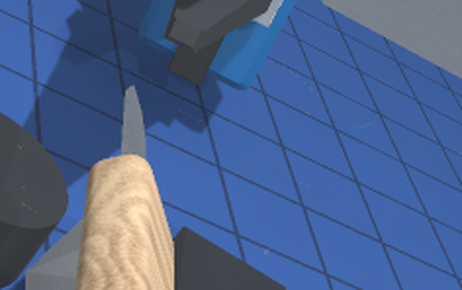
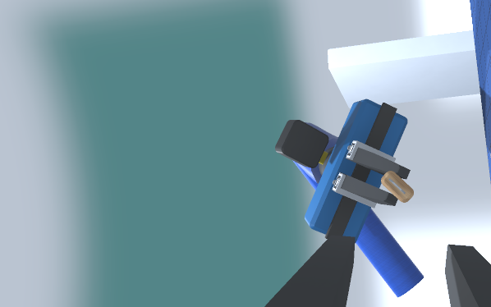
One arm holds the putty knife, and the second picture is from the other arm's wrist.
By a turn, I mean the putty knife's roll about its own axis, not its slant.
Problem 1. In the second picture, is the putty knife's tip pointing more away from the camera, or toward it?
Toward
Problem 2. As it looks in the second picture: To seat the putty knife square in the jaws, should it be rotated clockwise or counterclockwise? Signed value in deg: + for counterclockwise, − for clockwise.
19
